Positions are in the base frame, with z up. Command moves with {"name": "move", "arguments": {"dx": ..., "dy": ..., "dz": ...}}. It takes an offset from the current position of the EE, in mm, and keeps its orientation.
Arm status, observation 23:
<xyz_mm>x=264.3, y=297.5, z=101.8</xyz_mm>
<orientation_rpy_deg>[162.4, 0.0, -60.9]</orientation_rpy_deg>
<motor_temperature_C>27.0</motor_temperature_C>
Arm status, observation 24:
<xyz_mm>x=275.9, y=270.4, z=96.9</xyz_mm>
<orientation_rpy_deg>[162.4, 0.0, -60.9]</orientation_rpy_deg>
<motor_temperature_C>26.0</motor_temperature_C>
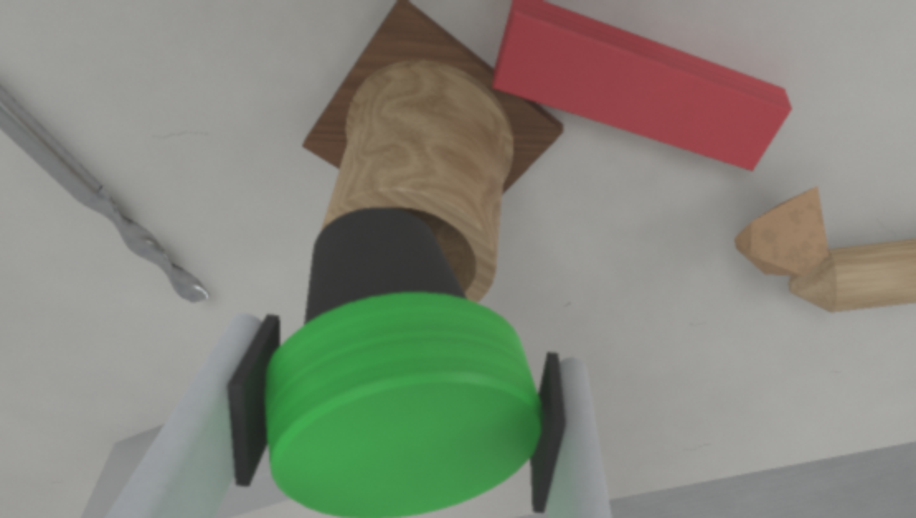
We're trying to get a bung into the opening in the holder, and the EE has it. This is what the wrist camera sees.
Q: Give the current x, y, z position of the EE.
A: x=275.9, y=270.4, z=96.9

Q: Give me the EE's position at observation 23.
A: x=264.3, y=297.5, z=101.8

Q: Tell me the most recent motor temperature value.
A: 26.0 C
